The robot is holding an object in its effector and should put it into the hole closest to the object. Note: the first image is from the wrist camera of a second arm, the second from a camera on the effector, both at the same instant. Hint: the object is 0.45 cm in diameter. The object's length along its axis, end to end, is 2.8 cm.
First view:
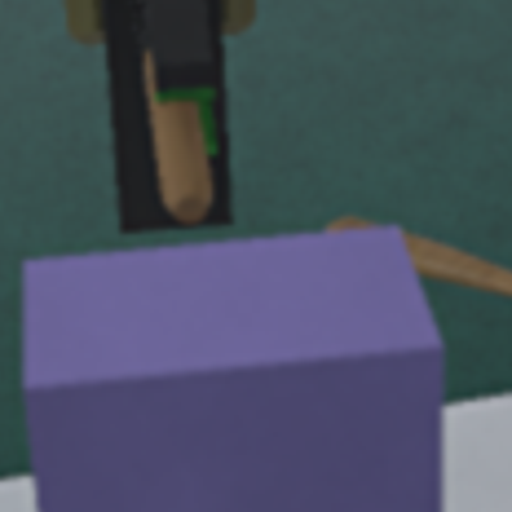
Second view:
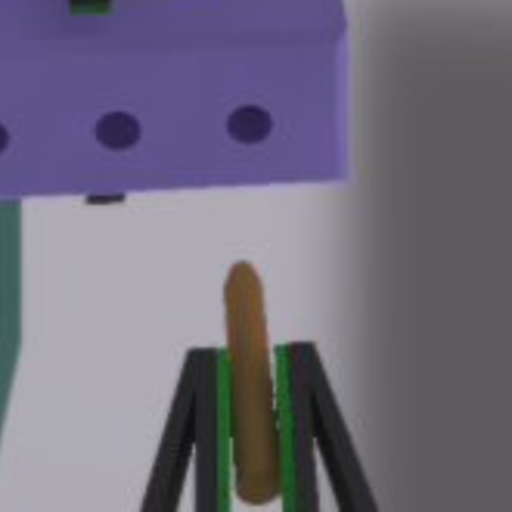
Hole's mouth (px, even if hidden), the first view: [204, 397]
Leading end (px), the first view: [190, 209]
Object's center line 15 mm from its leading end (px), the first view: [176, 125]
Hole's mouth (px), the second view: [249, 124]
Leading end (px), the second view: [241, 270]
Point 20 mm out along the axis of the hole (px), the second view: [254, 224]
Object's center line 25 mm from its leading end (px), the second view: [256, 457]
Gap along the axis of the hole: 29.2 mm
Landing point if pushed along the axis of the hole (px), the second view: [237, 116]
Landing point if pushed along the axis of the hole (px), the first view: [224, 414]

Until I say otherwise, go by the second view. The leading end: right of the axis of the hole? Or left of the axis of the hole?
Left

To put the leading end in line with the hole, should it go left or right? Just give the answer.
Right

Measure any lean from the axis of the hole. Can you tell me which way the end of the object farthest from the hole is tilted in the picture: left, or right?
Right

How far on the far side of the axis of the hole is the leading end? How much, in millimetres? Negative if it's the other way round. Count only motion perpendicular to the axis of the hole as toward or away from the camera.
-1.4
